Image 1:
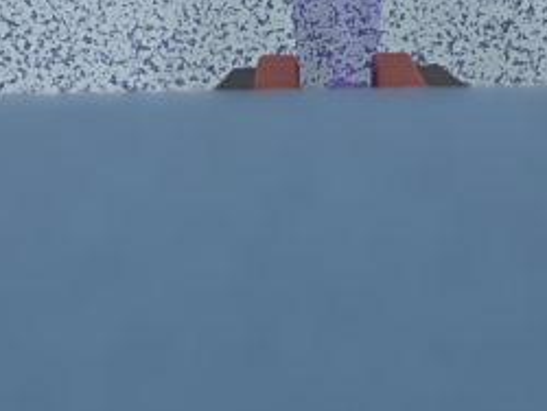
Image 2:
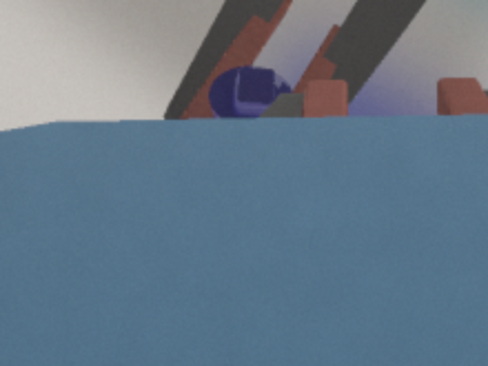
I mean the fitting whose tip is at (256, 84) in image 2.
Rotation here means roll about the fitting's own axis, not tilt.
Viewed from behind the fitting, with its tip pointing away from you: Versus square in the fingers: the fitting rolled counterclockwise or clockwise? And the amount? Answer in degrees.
28 degrees clockwise

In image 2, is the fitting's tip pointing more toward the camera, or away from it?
Toward
